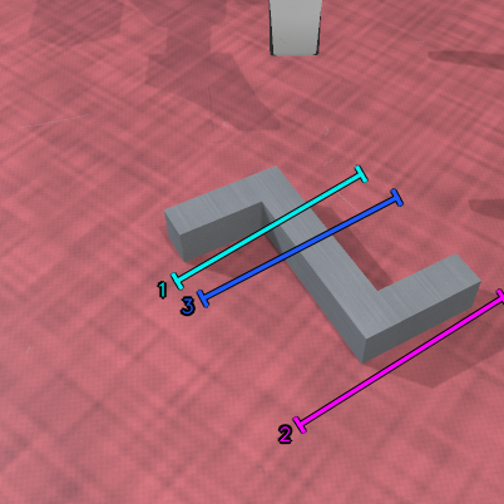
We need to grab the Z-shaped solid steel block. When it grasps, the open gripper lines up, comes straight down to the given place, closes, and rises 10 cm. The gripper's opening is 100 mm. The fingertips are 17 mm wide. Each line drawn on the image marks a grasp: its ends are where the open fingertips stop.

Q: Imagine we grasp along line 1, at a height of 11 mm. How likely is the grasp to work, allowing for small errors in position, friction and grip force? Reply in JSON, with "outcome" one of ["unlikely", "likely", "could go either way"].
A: {"outcome": "likely"}
